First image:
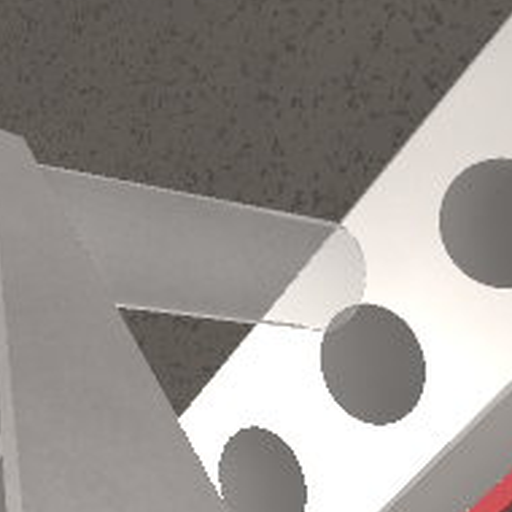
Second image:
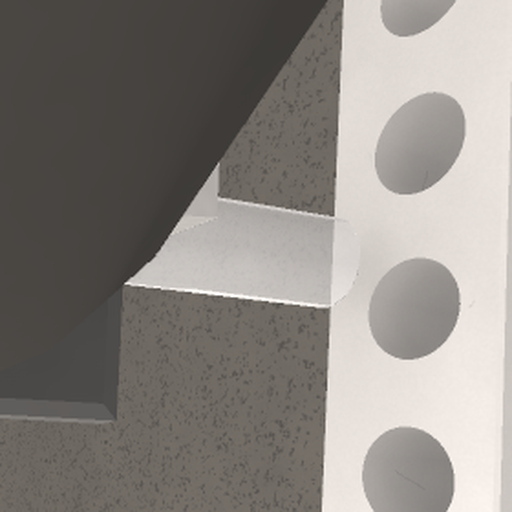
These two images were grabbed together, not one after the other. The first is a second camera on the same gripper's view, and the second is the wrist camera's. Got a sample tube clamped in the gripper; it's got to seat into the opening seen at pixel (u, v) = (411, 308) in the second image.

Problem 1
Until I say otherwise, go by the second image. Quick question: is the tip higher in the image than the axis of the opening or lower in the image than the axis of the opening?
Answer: Higher
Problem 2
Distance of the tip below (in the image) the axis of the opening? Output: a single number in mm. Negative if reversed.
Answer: -6.2
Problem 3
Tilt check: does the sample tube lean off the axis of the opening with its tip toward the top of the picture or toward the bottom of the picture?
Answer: Up
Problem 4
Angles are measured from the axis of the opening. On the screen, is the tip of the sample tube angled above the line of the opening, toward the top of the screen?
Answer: Yes
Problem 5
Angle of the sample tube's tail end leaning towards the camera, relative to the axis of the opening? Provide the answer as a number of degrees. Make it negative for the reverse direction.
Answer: -10
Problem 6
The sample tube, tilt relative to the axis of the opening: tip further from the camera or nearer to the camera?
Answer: Nearer
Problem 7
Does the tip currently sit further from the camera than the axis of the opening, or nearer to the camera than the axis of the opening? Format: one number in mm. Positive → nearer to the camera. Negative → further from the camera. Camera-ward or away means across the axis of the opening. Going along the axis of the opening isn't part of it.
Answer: -15.9
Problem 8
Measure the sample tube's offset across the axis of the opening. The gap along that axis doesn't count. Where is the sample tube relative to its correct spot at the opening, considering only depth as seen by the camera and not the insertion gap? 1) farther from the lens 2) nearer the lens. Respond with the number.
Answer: 1
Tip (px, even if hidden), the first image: (325, 276)
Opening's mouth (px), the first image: (370, 363)
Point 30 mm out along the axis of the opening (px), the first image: (274, 374)
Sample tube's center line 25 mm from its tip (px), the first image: (227, 260)
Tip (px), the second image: (332, 263)
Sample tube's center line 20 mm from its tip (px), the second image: (259, 253)
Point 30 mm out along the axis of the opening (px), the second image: (318, 289)
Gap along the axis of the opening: 11.1 mm
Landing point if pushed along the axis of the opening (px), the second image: (364, 270)
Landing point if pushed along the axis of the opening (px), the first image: (358, 275)
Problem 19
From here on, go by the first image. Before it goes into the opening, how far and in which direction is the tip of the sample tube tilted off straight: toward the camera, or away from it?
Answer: 7° toward the camera
